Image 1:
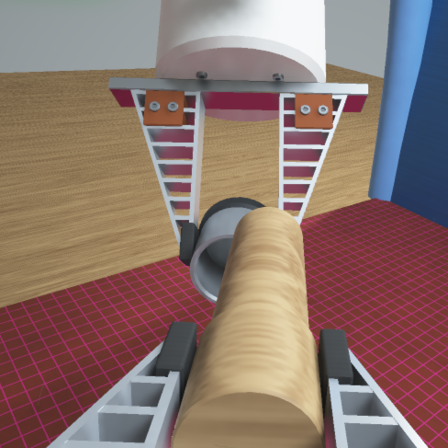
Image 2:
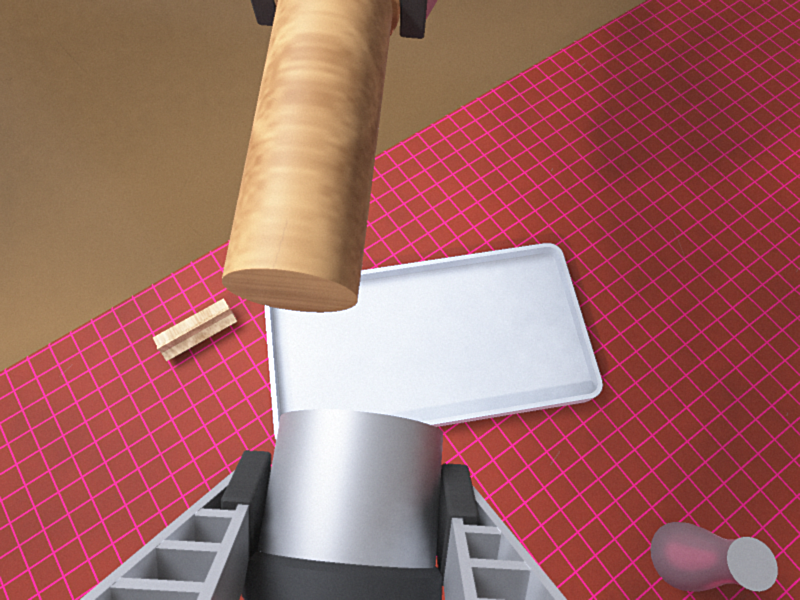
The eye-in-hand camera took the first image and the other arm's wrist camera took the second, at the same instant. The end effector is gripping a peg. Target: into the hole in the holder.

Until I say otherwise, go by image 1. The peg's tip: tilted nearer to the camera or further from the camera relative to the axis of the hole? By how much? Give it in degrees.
5° further
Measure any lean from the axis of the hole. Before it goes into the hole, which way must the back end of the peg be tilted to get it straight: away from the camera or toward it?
The back end must be tilted 5° away from the camera.
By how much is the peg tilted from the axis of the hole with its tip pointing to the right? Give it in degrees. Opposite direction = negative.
1
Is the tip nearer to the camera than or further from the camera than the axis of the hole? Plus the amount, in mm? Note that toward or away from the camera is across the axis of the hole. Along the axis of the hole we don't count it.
27 mm nearer
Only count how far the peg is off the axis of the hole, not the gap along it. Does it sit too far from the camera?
No.
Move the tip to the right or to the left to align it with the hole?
left
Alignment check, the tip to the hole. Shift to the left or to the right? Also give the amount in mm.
12 mm left
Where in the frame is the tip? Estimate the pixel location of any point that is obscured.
[268, 239]
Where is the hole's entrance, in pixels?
[232, 272]
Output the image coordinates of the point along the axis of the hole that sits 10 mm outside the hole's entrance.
[229, 286]
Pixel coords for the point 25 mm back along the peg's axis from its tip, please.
[265, 272]
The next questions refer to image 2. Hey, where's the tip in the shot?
[291, 293]
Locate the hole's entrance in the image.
[362, 427]
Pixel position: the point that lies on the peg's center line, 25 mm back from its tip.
[310, 171]
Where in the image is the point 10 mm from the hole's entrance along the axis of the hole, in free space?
[367, 380]
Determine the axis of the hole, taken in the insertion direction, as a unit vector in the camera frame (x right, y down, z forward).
[-0.09, 0.92, -0.38]
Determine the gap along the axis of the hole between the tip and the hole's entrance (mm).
18
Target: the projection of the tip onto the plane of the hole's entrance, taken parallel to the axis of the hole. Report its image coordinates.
[273, 393]
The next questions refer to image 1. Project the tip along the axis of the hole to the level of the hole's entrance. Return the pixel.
[270, 216]
